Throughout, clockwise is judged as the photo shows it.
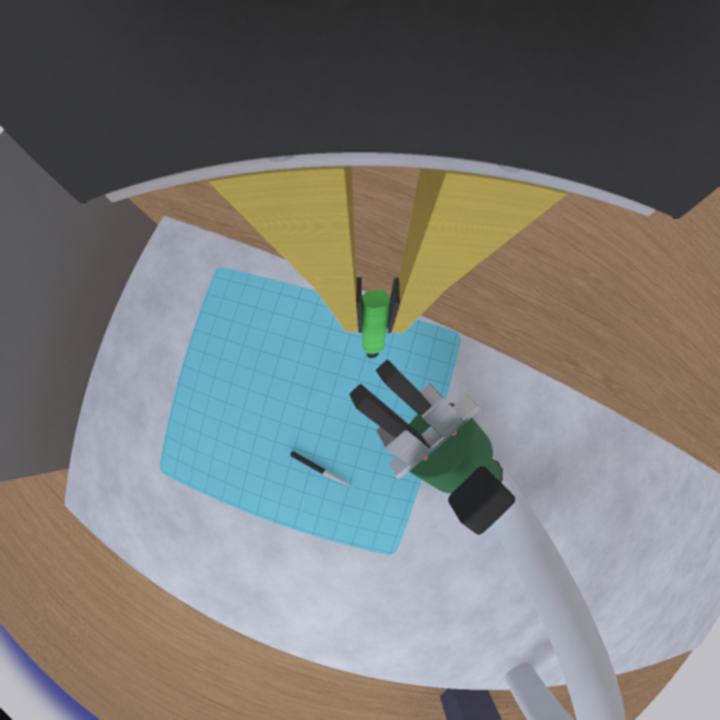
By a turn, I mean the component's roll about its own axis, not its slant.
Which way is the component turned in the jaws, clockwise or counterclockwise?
Counterclockwise

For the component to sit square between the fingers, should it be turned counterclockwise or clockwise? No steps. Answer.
Clockwise
